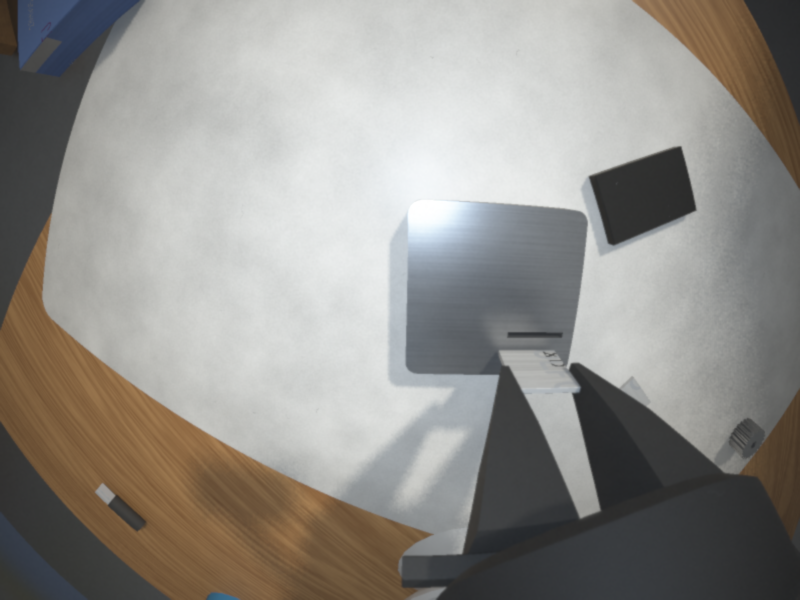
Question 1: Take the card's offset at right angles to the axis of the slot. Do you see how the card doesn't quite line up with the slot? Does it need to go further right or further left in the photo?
It needs to go further right.
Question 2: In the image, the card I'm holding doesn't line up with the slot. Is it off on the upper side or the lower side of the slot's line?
lower
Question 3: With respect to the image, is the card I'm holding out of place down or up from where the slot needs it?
down
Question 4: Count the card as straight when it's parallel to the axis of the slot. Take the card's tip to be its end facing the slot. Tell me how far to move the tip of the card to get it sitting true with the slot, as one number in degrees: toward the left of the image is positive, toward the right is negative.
2.1°
